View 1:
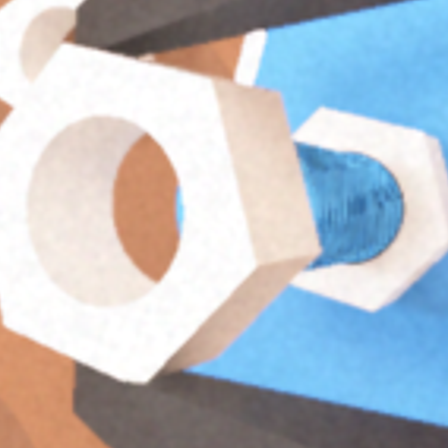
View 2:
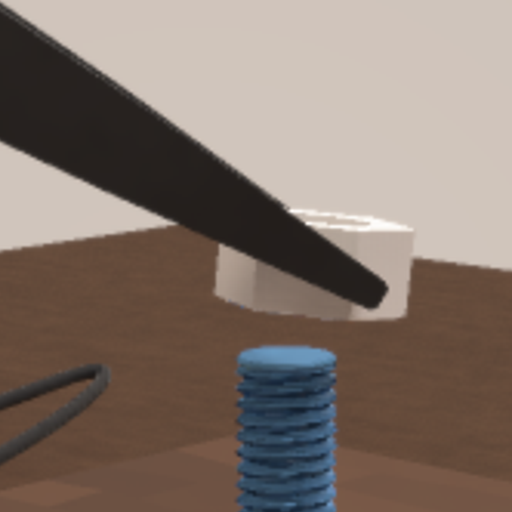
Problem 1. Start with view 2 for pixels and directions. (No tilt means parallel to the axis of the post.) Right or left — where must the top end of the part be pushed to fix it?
It must be pushed to the left.
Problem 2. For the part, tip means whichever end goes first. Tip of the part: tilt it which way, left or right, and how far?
5.7° to the right
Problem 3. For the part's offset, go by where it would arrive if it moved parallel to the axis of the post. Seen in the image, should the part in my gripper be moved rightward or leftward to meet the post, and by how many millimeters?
Leftward, 4 mm
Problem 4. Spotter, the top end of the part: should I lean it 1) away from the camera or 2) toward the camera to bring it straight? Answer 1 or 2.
2
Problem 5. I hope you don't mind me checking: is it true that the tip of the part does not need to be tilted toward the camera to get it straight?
Yes
